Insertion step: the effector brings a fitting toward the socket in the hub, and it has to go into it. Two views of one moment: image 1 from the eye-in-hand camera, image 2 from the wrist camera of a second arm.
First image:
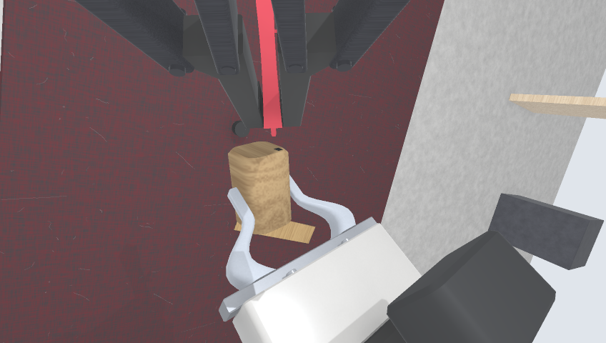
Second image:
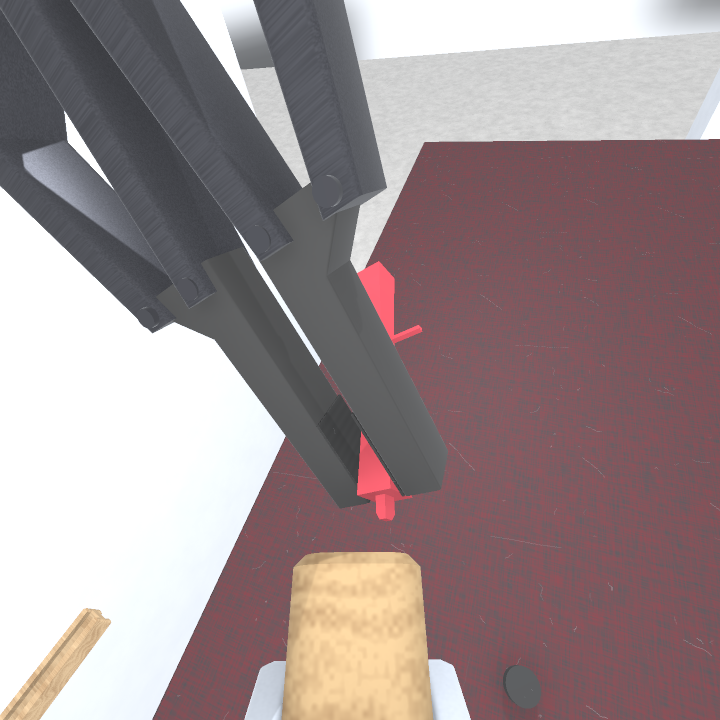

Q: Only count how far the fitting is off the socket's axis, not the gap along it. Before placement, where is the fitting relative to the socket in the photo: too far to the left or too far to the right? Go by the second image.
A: It's too far to the left.
